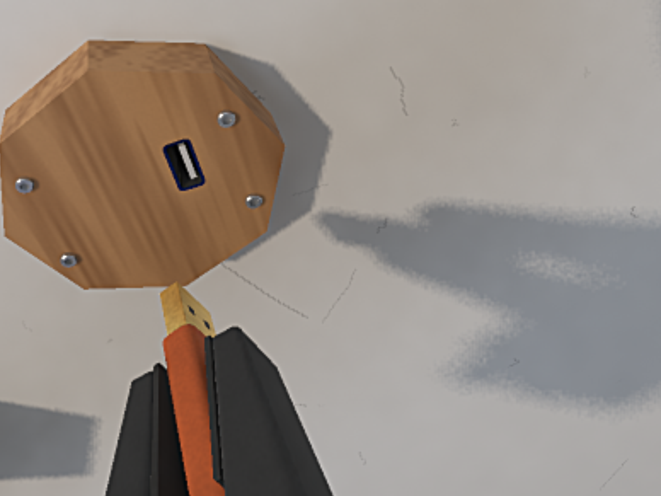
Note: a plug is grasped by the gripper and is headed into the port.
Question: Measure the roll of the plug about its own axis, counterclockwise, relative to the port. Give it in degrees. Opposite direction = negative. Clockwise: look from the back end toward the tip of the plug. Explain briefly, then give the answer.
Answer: Across its tip, its midline runs from (176, 308) to (193, 296)
Matched to the port, that would run from (174, 306) to (195, 298)
So it's rolled about 18° counterclockwise
Final answer: +18
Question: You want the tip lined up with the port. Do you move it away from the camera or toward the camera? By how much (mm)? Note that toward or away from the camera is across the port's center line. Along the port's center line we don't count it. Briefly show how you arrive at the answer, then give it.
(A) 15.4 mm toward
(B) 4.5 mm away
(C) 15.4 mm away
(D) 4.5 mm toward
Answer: Tip at (185, 302), port at (184, 165)
Gap along the axis ≈ 24.4 mm
Pushed straight in, it lands at (172, 220)
Its miss has a component of 51.4 px away from the camera
Scale that way ≈ 3.33 px/mm
Offset = 51.4 / 3.33 = 15.4 mm
Final answer: A
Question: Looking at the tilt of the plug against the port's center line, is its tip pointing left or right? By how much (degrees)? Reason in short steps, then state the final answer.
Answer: Tip at (185, 302)
20 mm back along its center line: (204, 385)
If it were straight, that would be at (199, 392)
The difference has a component of 6.5 px right
At about 5.67 px/mm, that's 6.5 / 5.67 = 1.1 mm
Its back end leans asin(1.1 / 20) = 3° that way, so its tip points left
Final answer: left, 3°
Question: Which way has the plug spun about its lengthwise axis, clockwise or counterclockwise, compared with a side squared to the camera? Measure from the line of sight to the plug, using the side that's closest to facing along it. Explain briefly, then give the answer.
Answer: Across its tip, its midline runs from (176, 308) to (193, 296)
Square to the camera, that would run from (174, 305) to (195, 299)
So it's rolled about 26° counterclockwise
Final answer: counterclockwise
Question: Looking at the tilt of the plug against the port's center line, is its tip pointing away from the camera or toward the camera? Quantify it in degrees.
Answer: away, 5°
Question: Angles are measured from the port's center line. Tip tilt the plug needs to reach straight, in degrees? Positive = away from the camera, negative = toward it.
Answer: -5°
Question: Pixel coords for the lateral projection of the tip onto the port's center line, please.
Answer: (200, 244)
